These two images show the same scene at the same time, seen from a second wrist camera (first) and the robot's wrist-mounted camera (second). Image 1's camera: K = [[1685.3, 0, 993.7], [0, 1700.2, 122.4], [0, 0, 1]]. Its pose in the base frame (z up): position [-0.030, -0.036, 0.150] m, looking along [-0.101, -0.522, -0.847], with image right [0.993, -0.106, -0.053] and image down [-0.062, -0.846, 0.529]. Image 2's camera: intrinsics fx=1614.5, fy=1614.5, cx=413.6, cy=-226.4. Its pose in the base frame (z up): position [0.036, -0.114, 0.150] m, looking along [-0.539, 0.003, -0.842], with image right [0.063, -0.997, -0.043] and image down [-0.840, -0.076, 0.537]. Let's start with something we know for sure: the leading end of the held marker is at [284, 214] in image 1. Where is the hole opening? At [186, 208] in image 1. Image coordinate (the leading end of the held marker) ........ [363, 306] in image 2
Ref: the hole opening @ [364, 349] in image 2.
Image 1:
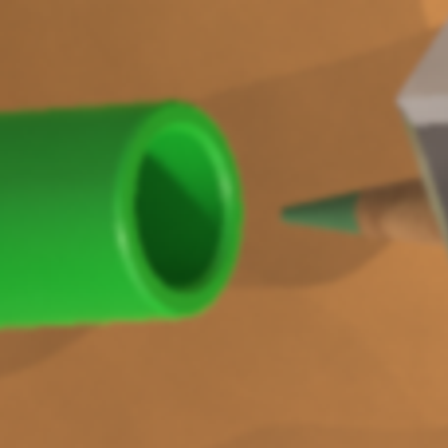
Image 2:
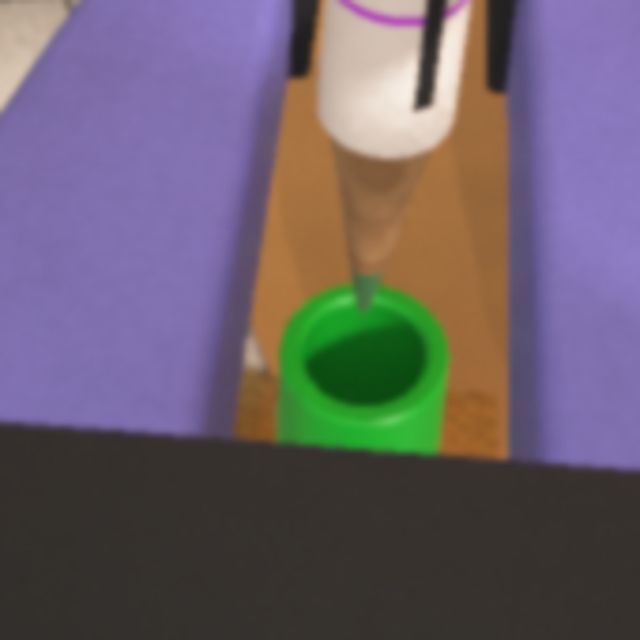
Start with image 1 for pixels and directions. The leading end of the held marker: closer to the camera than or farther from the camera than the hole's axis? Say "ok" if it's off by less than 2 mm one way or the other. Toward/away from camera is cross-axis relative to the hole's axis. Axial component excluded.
Closer
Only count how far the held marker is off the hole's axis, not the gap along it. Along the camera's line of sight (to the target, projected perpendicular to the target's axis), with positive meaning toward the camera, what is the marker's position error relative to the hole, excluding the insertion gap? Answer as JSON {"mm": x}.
{"mm": 2.4}
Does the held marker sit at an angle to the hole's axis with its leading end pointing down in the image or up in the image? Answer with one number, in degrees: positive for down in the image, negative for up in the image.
-1.5
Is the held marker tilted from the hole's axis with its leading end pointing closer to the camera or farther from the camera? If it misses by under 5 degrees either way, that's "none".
none
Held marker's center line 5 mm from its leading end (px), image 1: [339, 212]
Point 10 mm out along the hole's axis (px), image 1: [293, 201]
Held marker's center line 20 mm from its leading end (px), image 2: [377, 176]
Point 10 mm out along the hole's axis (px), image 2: [368, 289]
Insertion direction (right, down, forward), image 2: [-0.06, 0.84, 0.54]
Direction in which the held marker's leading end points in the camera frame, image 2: [-0.09, 0.84, 0.54]
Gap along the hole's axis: 10.4 mm
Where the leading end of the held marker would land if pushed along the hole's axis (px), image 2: [358, 368]
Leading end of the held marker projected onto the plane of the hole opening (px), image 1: [170, 221]
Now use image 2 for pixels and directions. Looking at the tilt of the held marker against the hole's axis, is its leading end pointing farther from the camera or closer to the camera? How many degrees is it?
0.2 degrees farther
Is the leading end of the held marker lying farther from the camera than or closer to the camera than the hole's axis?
Closer
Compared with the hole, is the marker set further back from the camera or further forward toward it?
Further forward
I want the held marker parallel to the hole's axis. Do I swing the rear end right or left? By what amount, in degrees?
1.6 degrees left
